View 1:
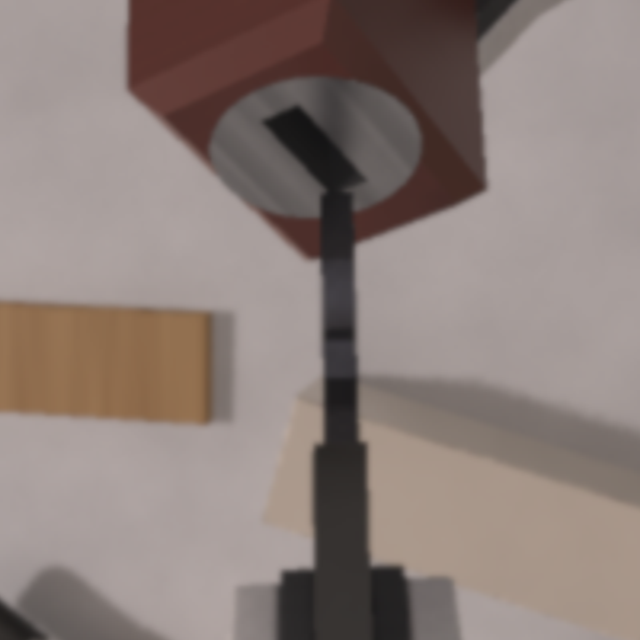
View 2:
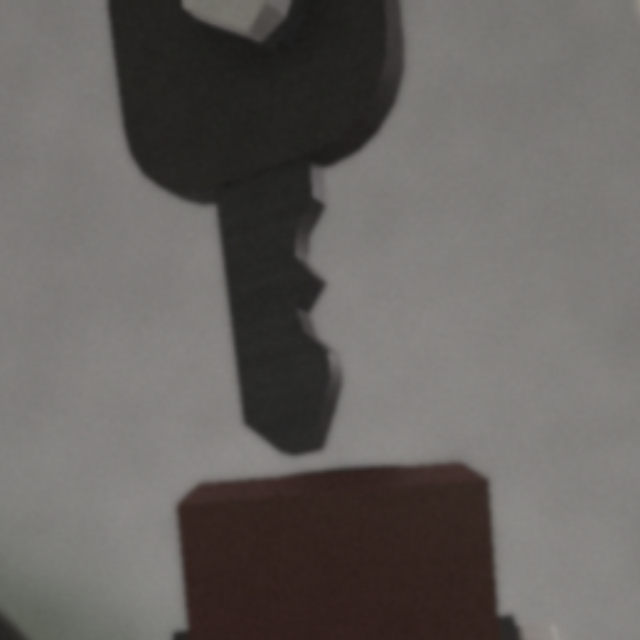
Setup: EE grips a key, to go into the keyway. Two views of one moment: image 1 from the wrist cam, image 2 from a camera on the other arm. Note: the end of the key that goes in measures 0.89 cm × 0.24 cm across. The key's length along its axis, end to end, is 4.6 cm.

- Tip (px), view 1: (337, 203)
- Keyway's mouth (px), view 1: (315, 151)
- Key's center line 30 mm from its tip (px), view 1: (345, 599)
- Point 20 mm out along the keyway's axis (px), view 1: (323, 403)
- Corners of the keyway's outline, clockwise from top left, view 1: (259, 120), (298, 103), (368, 180), (330, 195)
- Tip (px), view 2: (302, 452)
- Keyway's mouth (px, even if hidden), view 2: (341, 480)
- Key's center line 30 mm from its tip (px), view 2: (255, 70)
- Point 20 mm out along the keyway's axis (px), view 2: (320, 224)
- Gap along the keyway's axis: 2.5 mm
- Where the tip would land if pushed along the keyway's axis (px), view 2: (305, 483)
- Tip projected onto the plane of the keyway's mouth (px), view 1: (336, 173)

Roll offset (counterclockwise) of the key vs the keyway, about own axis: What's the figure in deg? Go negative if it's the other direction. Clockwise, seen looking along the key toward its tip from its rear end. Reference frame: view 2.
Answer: -29

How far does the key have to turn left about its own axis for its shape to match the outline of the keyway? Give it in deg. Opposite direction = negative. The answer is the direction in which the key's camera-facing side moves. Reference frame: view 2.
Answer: -29

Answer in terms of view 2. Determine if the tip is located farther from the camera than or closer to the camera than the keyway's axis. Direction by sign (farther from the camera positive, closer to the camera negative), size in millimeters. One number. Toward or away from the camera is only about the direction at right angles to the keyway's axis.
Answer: -0.1

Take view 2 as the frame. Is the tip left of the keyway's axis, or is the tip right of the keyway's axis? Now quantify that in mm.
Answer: Left, 2.9 mm

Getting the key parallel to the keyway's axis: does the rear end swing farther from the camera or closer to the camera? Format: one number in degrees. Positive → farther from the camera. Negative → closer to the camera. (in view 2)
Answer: -2

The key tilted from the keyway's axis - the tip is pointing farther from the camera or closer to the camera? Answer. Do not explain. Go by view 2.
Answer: Closer

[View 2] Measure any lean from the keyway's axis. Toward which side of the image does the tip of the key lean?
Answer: Right

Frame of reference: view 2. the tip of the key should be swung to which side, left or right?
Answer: left

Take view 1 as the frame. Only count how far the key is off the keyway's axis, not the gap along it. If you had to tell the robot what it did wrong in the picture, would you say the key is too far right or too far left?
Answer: I'd say it's too far right.
